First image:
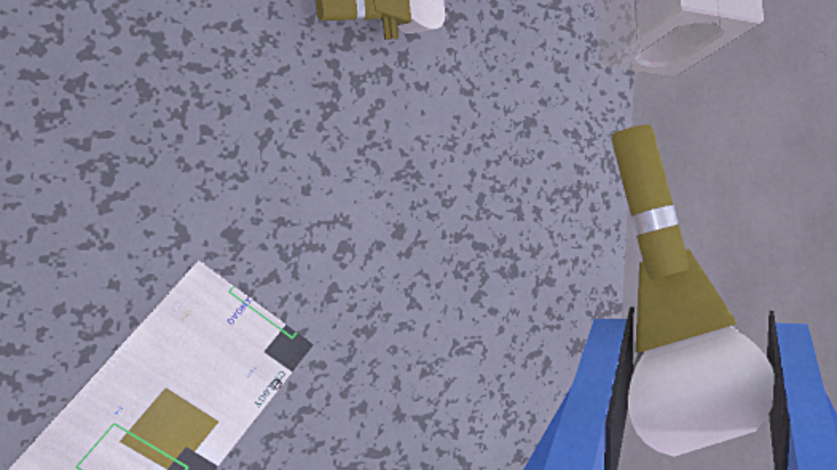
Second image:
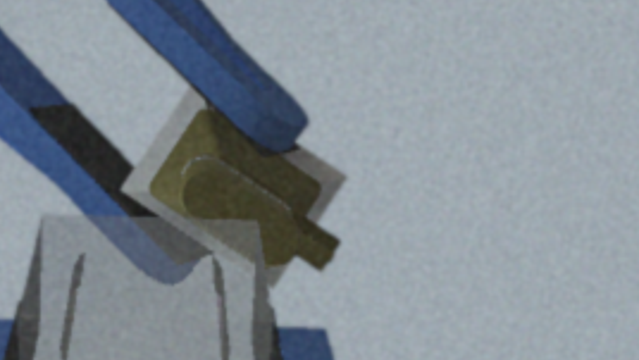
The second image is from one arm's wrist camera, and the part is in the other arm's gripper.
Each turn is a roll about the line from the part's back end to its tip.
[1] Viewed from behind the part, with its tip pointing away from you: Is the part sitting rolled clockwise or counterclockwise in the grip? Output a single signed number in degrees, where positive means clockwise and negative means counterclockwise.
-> 3.4
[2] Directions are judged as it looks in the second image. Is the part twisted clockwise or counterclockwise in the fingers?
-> Counterclockwise
